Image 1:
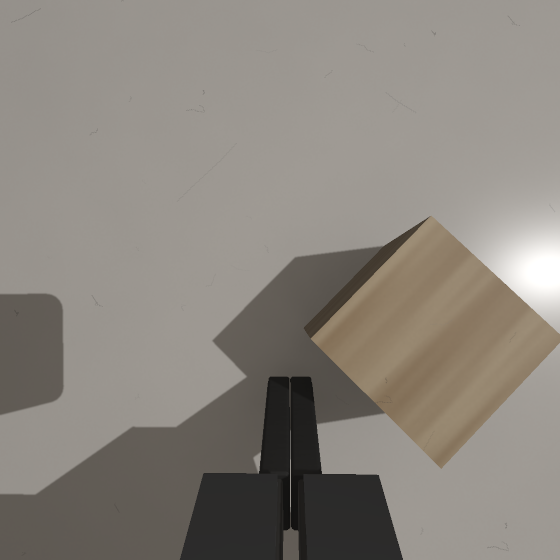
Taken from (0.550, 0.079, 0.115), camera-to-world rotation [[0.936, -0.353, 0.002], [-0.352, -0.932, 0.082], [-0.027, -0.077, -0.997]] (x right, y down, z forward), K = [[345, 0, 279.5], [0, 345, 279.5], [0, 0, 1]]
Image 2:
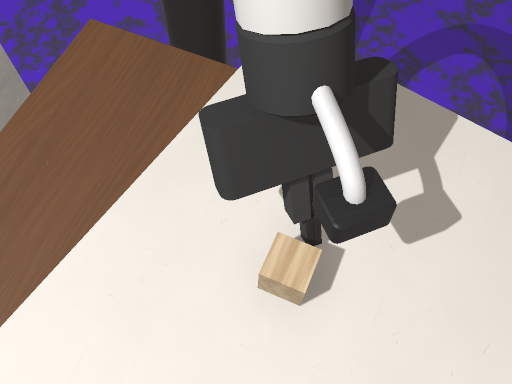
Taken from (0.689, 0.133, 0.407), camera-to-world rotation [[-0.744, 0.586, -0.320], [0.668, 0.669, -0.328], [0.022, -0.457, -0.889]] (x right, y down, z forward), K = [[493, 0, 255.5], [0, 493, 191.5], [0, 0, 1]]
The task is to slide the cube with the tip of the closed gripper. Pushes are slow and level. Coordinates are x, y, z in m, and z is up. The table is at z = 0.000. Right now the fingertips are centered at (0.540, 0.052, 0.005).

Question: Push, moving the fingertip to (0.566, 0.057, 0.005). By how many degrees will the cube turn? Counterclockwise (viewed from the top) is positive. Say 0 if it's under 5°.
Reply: 0

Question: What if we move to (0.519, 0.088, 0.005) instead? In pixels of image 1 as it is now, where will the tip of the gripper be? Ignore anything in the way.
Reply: (189, 313)

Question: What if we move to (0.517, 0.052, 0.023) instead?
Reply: (207, 448)

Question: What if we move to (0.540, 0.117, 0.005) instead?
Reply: (220, 209)
